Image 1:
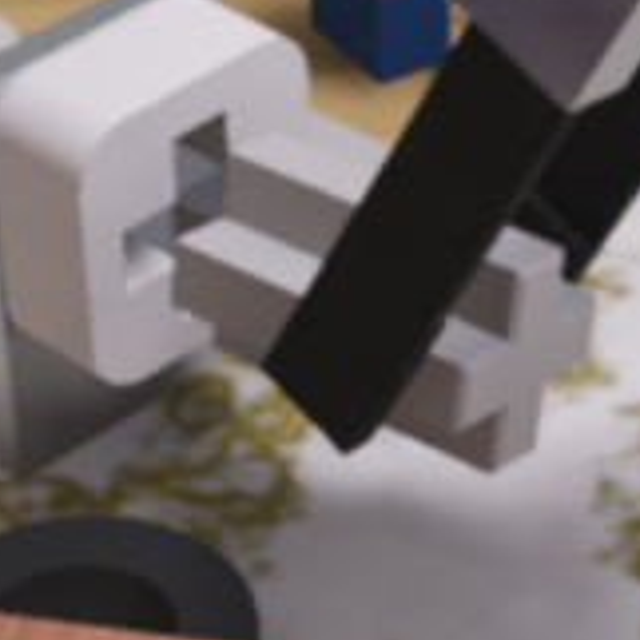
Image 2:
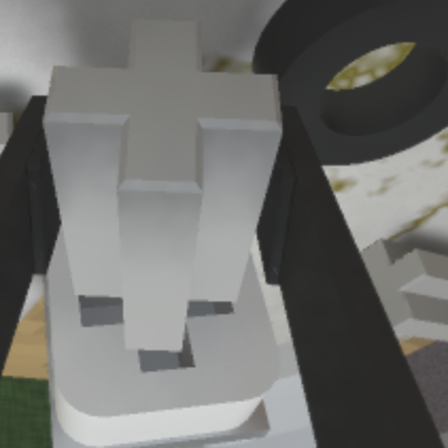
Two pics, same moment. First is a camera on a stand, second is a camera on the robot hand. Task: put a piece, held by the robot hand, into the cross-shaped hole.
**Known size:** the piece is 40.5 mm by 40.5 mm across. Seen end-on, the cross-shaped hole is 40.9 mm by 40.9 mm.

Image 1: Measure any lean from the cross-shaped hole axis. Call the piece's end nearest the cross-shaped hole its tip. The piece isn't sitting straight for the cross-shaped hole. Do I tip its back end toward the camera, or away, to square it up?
Toward
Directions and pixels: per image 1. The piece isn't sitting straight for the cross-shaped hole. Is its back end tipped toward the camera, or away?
Away
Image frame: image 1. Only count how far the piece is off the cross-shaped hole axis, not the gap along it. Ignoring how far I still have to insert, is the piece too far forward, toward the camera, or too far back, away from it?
It's too far back.
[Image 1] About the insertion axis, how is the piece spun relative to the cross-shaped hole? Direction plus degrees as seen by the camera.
CW 11°
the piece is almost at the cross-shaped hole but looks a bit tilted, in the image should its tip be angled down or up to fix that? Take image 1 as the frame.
its tip should be angled up.
